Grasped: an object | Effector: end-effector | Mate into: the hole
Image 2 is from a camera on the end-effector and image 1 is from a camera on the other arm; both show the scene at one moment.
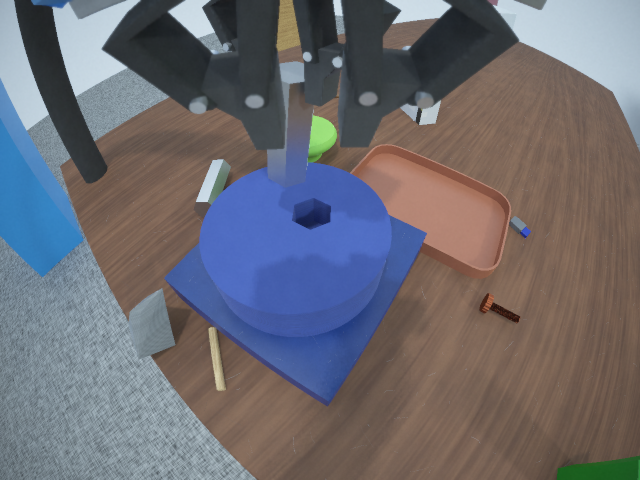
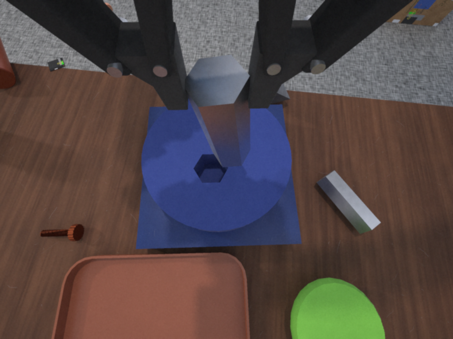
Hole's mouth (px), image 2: (210, 168)
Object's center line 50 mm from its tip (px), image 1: (291, 110)
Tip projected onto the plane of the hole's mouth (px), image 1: (291, 205)
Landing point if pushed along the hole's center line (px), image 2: (229, 165)
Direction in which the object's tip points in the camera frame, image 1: [-0.11, 0.54, 0.83]
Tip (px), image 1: (287, 172)
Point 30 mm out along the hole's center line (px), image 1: (310, 182)
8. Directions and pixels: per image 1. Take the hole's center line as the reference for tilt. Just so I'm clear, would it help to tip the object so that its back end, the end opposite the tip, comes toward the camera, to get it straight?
No
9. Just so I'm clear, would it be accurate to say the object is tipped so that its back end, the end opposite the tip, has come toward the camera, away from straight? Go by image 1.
Yes
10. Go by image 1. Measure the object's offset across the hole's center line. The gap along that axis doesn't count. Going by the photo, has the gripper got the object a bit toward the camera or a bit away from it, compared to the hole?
A bit away from the camera, 9.4 mm.
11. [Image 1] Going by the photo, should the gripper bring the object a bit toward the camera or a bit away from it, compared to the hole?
A bit toward the camera, 9.4 mm.
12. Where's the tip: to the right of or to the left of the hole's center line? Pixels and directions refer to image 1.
Left
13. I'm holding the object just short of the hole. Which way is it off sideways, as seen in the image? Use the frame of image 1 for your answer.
Left.
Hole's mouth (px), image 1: (311, 213)
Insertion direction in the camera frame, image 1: [0.01, 0.61, 0.80]
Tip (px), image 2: (231, 151)
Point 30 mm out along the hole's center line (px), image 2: (209, 155)
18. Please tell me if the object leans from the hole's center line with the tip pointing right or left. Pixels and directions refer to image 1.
Left
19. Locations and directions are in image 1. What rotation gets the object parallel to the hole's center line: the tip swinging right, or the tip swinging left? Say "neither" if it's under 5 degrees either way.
Right
